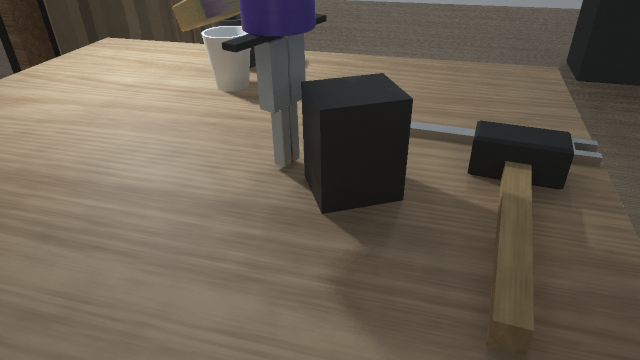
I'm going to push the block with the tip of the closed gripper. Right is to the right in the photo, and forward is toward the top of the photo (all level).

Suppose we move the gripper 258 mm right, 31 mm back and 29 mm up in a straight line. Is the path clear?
No.
